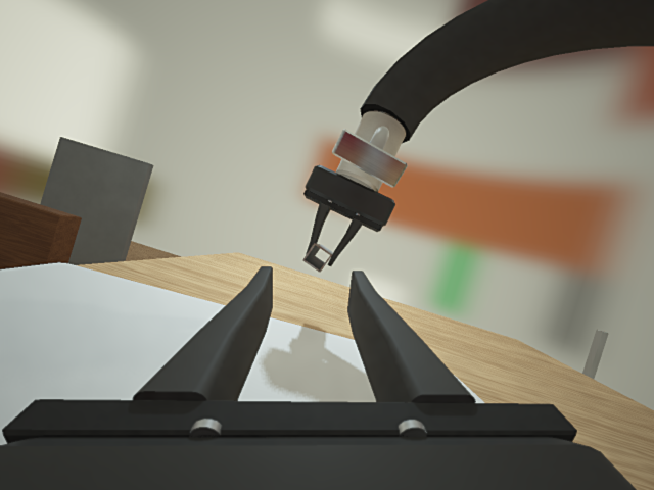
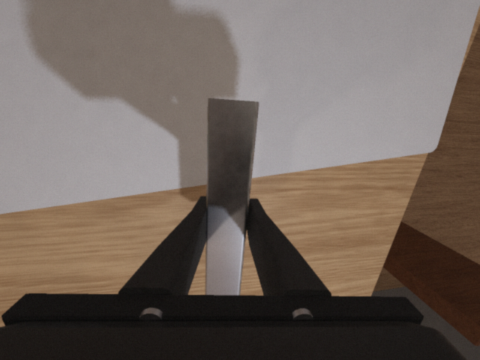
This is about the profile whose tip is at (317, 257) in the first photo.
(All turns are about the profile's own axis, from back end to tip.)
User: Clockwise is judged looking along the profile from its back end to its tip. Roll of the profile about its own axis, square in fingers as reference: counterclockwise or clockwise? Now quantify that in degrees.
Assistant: Counterclockwise, 9°

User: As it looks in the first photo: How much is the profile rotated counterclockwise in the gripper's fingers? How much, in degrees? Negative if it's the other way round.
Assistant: -9

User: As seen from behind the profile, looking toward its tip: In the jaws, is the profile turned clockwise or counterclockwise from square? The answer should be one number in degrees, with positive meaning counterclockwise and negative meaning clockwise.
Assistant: 9
